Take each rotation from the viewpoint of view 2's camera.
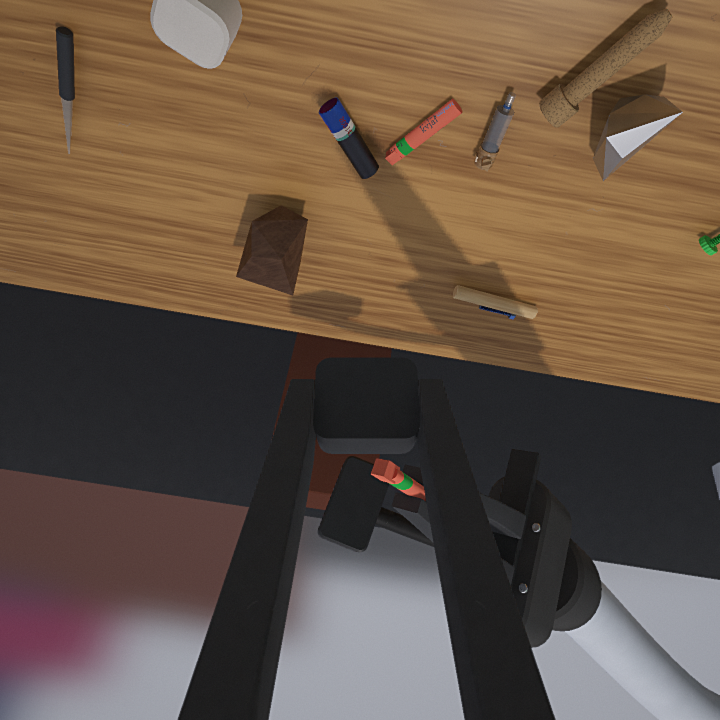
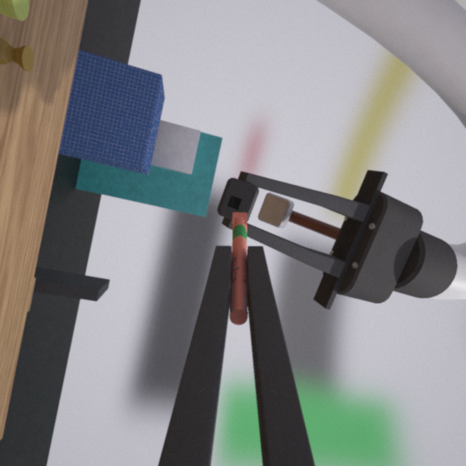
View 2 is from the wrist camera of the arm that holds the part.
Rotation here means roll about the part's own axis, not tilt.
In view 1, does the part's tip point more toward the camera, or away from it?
Toward
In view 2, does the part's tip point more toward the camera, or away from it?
Away
